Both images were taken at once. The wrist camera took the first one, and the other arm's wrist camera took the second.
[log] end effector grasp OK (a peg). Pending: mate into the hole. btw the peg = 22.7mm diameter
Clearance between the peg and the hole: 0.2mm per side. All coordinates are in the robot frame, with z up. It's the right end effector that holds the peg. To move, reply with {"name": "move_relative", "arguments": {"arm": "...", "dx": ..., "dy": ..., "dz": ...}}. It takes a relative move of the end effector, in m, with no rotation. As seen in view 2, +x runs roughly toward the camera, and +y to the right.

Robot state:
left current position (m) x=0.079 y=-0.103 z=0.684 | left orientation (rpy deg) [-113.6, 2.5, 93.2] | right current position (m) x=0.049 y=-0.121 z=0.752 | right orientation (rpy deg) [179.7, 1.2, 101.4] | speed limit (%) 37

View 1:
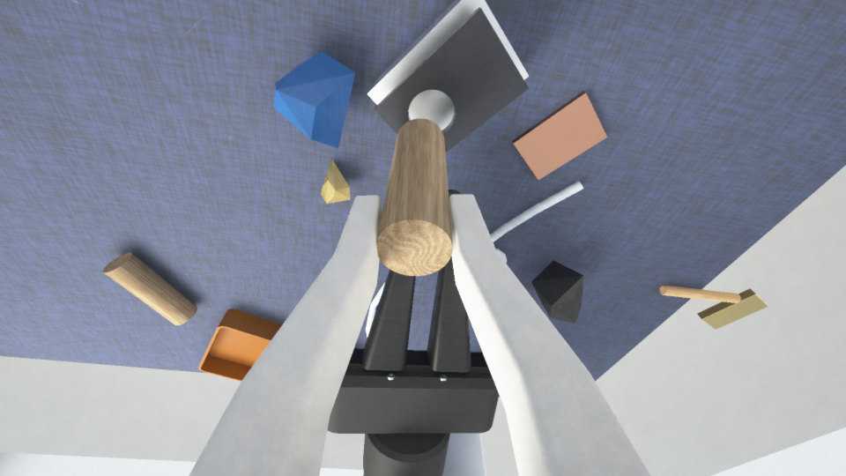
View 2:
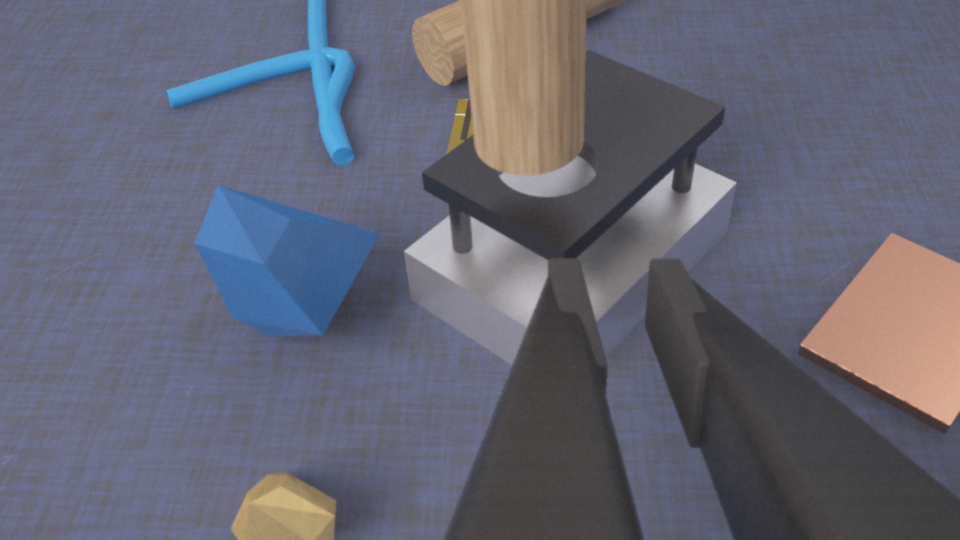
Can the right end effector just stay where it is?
{"name": "move_relative", "arguments": {"arm": "right", "dx": 0.000, "dy": 0.000, "dz": 0.000}}
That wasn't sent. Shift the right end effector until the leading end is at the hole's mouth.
{"name": "move_relative", "arguments": {"arm": "right", "dx": -0.009, "dy": 0.004, "dz": -0.014}}
